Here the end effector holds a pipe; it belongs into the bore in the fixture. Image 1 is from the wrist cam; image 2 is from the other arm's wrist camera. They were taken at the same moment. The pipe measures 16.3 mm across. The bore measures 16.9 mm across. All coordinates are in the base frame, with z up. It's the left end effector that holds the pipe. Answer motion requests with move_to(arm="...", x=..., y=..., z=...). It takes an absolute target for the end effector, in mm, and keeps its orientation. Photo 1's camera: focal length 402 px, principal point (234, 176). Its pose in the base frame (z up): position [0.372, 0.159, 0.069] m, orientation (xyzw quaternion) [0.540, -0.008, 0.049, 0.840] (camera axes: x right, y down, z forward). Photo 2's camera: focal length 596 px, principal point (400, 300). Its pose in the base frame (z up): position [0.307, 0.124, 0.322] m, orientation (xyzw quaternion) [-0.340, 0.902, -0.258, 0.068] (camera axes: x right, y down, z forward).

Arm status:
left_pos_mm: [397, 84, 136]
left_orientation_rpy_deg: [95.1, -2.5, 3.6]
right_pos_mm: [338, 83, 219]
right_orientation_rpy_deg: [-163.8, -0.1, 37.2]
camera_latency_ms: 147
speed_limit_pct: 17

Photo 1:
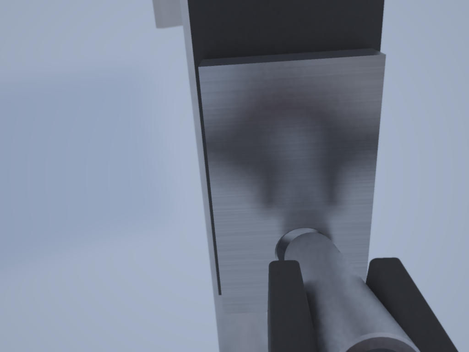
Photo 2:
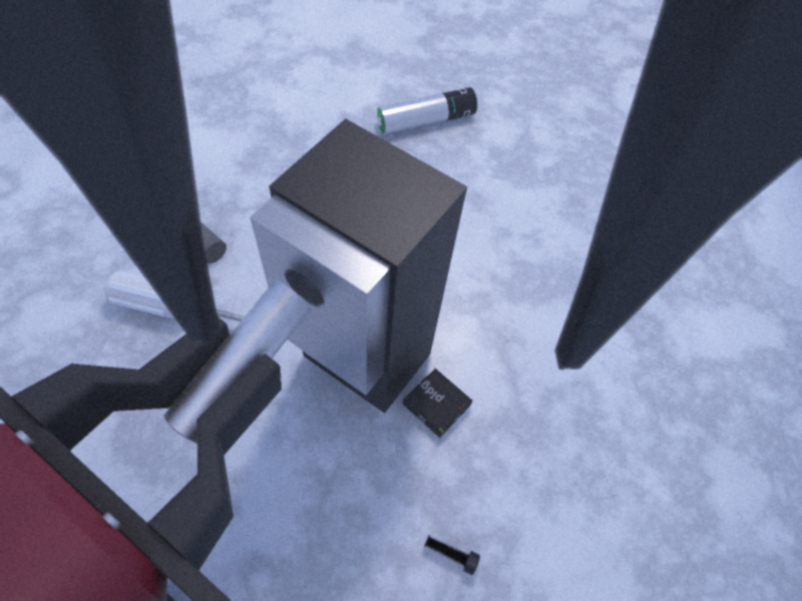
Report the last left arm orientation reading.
[95.1, -2.5, 3.6]
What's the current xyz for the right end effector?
[338, 83, 219]
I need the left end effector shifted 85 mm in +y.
move_to(arm="left", x=397, y=169, z=136)
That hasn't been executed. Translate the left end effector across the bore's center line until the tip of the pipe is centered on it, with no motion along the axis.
move_to(arm="left", x=395, y=84, z=136)
